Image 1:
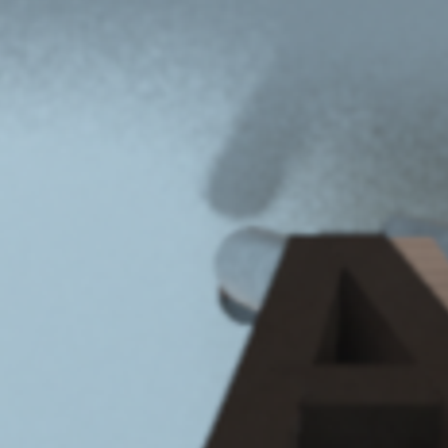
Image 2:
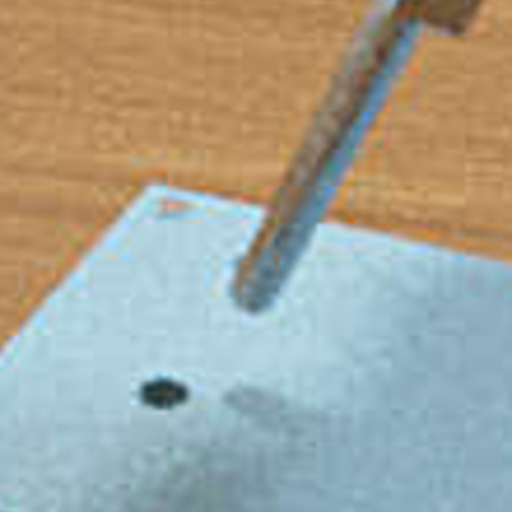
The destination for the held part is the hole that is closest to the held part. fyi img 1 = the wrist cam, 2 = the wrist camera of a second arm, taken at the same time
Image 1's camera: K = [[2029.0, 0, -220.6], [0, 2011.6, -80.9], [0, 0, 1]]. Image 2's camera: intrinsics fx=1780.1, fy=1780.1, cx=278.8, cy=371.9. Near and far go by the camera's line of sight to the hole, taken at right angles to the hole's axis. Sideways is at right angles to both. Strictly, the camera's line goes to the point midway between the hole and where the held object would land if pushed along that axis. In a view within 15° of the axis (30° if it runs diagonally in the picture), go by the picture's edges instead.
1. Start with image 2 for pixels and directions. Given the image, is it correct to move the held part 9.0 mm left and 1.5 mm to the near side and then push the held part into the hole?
No. Tilt the held part's back end 20° left and 7° to the far side, pivoting on its leading end. Then make that move, and push it straight in.
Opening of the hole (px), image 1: (255, 292)
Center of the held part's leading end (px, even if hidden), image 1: (244, 261)
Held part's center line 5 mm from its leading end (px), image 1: (262, 268)
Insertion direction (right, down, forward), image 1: [0.00, -0.30, 0.95]
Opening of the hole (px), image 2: (163, 393)
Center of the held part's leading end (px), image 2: (245, 308)
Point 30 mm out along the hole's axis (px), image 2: (164, 160)
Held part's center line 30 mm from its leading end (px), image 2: (354, 97)
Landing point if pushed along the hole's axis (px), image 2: (242, 386)
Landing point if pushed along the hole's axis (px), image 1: (215, 200)
